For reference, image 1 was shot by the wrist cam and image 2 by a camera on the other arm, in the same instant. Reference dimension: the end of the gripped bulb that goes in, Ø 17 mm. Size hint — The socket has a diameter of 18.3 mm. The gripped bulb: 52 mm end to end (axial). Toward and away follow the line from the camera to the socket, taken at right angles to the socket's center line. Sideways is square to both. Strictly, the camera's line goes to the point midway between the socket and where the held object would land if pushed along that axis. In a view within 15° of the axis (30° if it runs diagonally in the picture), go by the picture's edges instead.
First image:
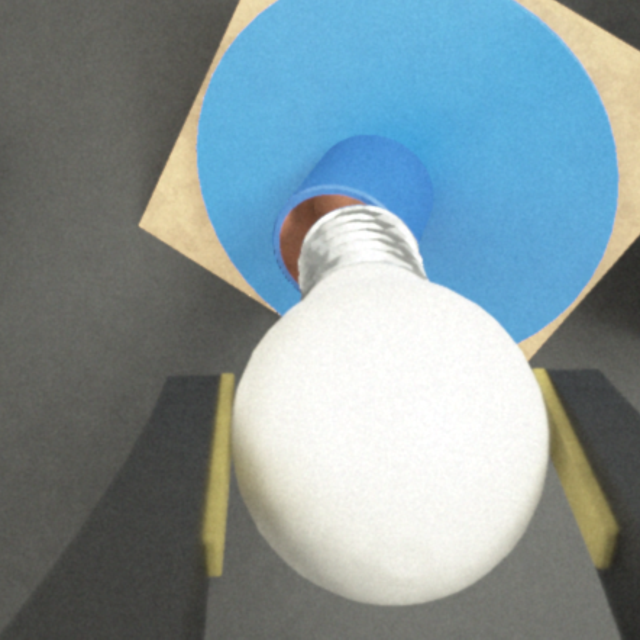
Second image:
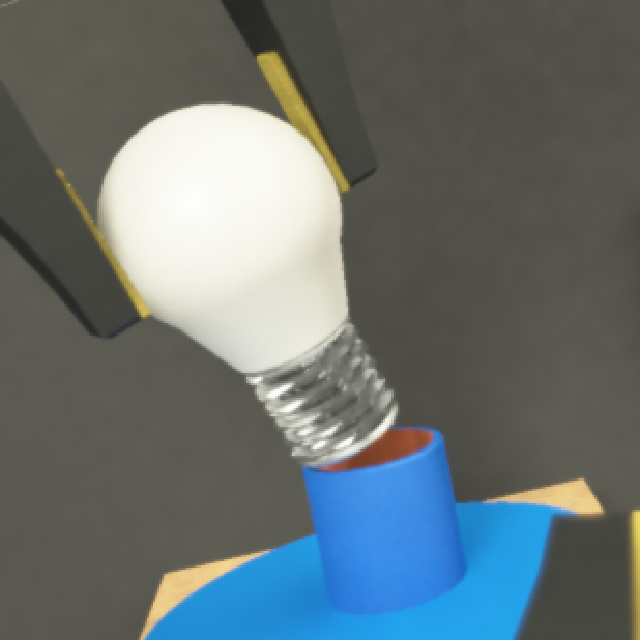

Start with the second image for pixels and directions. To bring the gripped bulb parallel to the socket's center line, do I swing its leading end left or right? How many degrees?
left, 17.2°

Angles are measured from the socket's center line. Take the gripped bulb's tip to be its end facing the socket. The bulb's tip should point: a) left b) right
a

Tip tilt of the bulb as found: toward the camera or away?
As found, the tip is tilted 8.3° away from the camera.

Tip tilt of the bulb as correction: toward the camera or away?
As correction, the tip should be tilted 8.3° toward the camera.

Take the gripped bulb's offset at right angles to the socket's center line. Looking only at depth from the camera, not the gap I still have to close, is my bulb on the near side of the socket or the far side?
It's on the near side.

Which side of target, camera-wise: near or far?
Near.
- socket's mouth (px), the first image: [338, 251]
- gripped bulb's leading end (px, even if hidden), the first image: [358, 255]
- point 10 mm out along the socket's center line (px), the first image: [318, 285]
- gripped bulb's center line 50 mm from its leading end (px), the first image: [405, 541]
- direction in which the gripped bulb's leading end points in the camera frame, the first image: [-0.03, -0.43, 0.90]
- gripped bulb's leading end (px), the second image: [349, 434]
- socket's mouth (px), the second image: [372, 448]
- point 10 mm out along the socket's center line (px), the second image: [360, 384]
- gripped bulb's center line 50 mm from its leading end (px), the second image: [169, 130]
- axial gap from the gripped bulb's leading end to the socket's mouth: 3.8 mm
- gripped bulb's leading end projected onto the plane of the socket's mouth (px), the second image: [354, 459]
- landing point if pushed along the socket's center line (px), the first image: [364, 243]

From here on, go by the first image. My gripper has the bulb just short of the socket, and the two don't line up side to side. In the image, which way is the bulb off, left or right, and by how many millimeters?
Right, 2.8 mm

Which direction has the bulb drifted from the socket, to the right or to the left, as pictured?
It has drifted to the right.

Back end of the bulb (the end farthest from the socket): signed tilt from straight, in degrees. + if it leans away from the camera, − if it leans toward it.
-8.2°

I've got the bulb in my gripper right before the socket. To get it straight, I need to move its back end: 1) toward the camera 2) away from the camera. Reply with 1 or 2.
2
